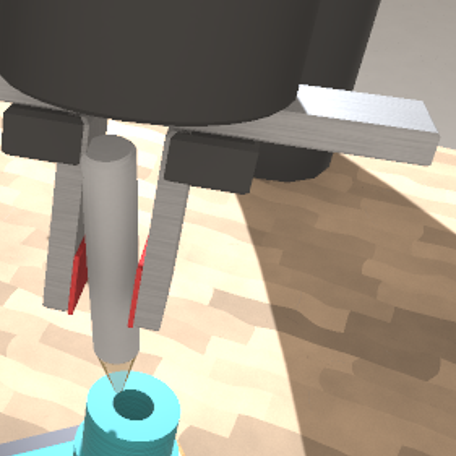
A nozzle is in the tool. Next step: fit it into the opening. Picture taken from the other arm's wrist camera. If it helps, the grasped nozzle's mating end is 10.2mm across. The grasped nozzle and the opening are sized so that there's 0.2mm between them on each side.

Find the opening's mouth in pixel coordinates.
(133, 404)

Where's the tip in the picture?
(118, 389)

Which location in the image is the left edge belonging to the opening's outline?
(112, 400)

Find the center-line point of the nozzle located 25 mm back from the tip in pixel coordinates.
(115, 322)

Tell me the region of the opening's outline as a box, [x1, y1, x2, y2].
[112, 389, 154, 420]

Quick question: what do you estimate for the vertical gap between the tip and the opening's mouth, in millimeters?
6.7

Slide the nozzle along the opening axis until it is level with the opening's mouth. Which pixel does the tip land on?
(115, 407)

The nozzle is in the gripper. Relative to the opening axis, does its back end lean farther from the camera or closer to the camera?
closer

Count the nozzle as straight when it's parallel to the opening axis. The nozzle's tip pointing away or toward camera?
away

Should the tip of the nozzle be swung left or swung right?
It should be swung left.

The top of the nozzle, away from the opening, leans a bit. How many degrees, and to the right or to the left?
6.6° to the left

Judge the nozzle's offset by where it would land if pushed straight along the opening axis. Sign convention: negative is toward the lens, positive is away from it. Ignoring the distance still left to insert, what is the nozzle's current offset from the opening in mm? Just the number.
-2.1

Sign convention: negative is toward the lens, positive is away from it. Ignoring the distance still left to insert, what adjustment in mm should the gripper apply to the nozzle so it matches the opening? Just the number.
2.1

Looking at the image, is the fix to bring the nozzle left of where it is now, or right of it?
The fix is to bring it right.

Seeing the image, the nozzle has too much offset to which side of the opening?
The left
